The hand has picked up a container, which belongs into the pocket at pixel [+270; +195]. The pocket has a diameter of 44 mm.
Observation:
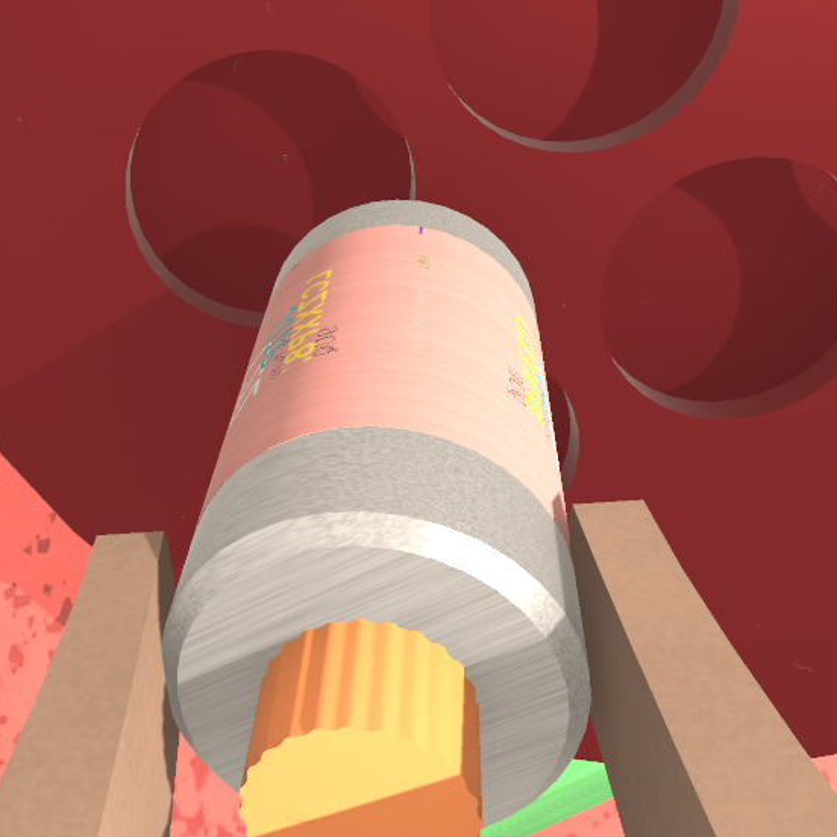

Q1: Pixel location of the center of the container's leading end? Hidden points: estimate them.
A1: [401, 316]
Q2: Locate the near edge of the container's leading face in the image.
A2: [389, 208]
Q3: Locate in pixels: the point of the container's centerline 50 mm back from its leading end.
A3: [383, 520]
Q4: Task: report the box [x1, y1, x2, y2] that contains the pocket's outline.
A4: [125, 50, 414, 327]
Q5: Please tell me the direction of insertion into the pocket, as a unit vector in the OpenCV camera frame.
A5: [0.02, -0.36, 0.93]
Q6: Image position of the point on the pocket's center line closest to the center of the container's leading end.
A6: [269, 215]
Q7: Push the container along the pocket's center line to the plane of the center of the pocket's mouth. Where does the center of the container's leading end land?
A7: [395, 291]
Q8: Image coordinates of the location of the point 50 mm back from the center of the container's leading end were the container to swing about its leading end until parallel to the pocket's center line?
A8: [445, 500]
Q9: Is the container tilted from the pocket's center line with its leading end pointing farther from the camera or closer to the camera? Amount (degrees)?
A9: Closer, 2 deg
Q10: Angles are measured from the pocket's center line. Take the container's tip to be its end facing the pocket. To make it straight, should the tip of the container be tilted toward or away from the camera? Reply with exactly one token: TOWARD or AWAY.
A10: AWAY
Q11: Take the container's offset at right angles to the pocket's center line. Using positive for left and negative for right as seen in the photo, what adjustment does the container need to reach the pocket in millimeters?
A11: +17 mm
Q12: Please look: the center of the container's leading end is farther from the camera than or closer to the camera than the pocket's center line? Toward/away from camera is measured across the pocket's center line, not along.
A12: Farther
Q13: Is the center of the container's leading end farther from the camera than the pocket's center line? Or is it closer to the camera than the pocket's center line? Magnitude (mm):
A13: Farther, 18 mm
